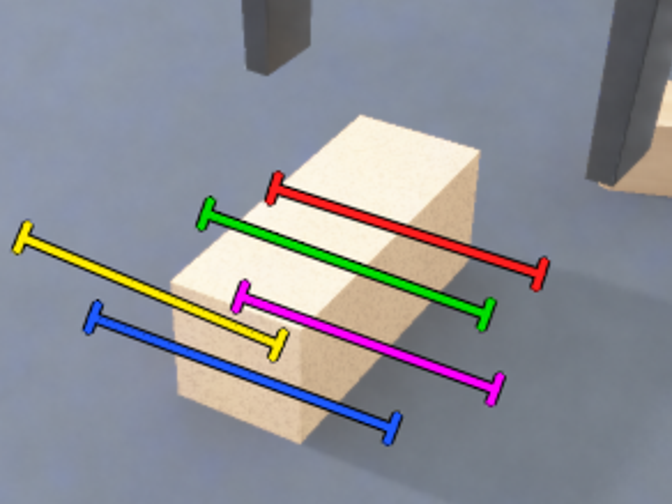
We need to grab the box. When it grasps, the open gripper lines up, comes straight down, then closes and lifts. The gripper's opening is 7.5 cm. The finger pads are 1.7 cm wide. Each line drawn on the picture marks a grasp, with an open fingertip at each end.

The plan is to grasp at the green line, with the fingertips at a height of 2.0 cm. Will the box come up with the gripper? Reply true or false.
true
